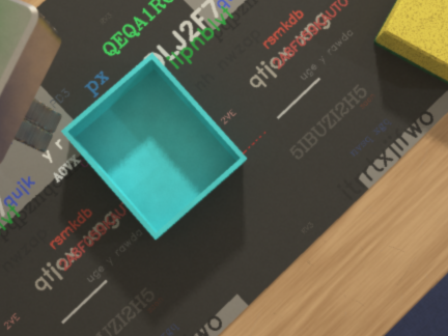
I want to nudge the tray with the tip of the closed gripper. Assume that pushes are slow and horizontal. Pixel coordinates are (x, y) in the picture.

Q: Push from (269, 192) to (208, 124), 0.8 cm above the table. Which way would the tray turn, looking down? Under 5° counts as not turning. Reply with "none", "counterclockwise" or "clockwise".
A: counterclockwise
